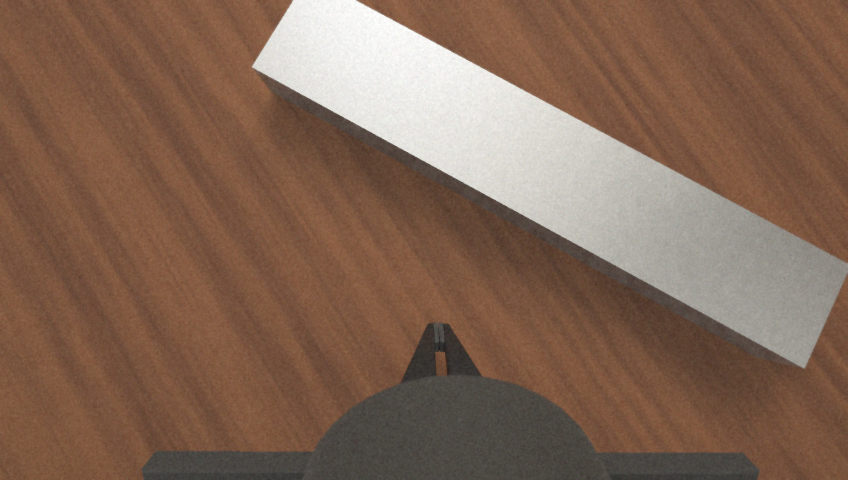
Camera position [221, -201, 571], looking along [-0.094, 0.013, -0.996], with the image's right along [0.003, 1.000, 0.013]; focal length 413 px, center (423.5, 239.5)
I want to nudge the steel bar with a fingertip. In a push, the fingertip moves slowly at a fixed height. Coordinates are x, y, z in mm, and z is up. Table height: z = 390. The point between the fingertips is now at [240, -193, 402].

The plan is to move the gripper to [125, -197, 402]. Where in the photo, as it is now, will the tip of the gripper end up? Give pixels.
[425, 54]

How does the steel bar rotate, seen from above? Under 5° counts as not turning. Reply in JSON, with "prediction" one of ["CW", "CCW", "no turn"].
{"prediction": "CW"}

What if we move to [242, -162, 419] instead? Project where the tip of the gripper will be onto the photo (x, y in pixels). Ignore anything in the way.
[526, 338]

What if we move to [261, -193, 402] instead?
[438, 381]
